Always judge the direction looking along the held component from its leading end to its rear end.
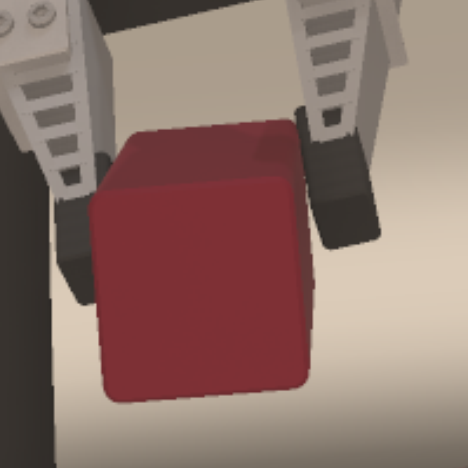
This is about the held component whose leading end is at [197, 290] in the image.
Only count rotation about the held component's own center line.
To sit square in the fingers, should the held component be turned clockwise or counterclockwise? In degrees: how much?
8 deg counterclockwise

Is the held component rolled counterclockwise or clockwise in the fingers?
clockwise

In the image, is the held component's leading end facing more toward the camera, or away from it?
toward
